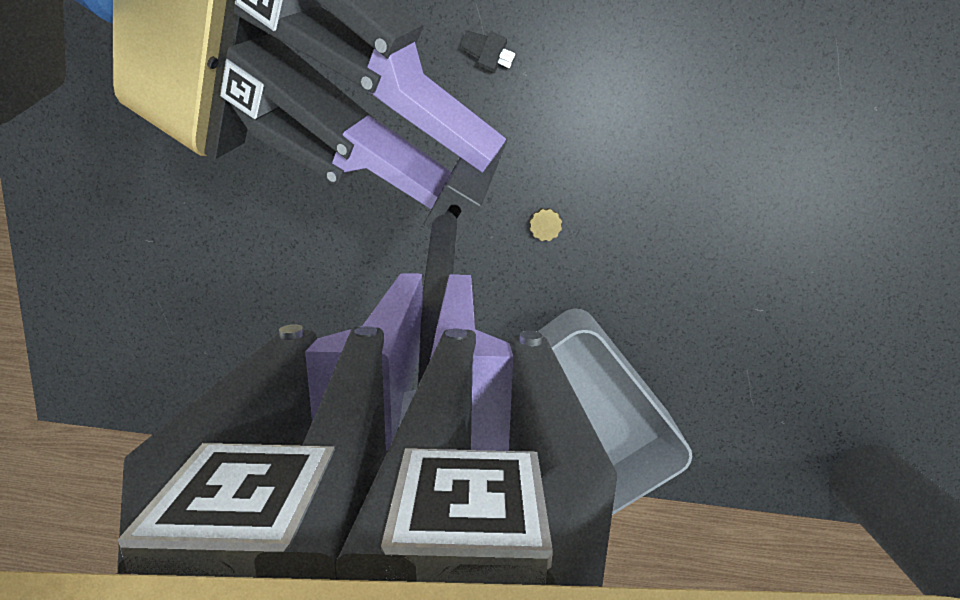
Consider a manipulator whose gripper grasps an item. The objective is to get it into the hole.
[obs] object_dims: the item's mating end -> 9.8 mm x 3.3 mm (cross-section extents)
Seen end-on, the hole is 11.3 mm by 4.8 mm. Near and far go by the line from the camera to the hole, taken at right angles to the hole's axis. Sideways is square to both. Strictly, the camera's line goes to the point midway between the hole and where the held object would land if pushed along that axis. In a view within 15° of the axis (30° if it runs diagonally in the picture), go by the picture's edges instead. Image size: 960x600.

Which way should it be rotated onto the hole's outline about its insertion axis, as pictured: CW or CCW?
CCW
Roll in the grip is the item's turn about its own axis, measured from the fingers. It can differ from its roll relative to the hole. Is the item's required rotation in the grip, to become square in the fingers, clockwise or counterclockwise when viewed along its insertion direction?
Clockwise
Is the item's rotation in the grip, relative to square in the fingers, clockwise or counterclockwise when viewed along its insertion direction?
Counterclockwise
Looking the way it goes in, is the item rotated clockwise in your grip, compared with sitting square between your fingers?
No
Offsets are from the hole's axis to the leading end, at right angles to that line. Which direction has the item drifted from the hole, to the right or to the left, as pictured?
It has drifted to the left.
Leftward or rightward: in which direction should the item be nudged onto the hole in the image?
Rightward
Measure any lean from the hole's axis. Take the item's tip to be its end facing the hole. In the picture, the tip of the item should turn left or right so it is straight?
right
